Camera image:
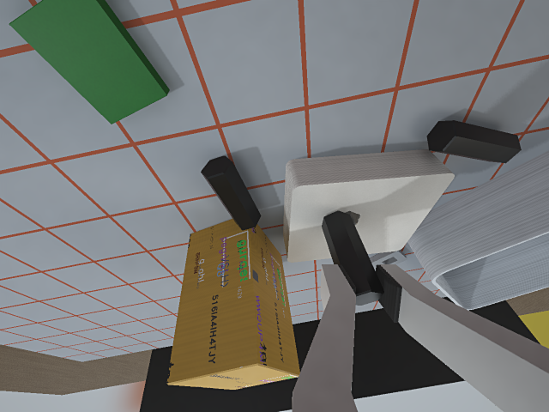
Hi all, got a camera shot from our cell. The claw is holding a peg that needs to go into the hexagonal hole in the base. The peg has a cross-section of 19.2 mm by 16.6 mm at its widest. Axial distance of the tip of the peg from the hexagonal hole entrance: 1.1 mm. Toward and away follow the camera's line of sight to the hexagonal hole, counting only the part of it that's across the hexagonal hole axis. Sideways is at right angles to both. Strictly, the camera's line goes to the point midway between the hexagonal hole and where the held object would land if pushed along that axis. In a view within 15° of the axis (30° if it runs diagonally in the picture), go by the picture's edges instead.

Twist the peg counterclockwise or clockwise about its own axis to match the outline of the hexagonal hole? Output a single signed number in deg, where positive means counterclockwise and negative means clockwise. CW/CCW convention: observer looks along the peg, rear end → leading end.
0
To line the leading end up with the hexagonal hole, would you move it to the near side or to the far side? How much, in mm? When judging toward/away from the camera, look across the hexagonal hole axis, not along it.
7.3 mm to the far side
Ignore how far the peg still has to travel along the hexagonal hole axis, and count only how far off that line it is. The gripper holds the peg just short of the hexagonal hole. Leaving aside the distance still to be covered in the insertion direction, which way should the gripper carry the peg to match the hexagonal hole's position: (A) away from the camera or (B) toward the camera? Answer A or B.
A
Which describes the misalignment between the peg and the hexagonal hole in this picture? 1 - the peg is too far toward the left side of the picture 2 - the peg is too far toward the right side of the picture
1
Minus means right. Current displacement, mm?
5.8 mm
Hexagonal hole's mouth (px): [345, 221]
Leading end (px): [335, 219]
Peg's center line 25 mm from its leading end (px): [348, 253]
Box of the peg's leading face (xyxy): [322, 211, 347, 227]
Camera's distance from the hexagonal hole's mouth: 15.9 cm
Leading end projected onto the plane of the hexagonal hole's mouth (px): [334, 218]
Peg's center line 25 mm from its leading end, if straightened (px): [348, 253]
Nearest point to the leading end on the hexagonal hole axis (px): [346, 222]
